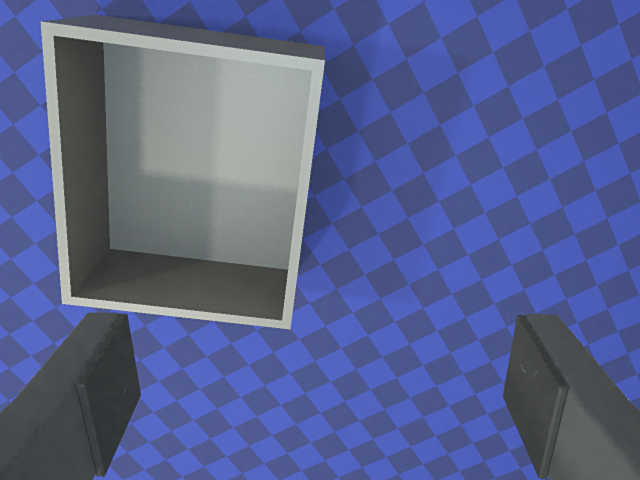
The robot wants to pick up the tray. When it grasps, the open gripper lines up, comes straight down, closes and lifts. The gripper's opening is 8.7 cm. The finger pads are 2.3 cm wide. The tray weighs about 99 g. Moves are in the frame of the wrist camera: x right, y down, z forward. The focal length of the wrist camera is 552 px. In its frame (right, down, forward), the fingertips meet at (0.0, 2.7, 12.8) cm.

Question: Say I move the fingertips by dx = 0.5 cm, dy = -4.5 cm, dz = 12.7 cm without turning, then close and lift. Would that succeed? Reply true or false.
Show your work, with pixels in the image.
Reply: Open fingertips: (237, 200) and (424, 201)
Their height above the table: 1.2 cm
Way in: clear.
The fingers overlap it by 3.8 cm from their tips.
Width at the pads: 0.4 cm
Once gripped, the pads press on it head-on.
Weight: about 99 g
Center of mass: (197, 169), 4.8 cm horizontally from the middle of where it's gripped
The pads can hold that.
Answer: true
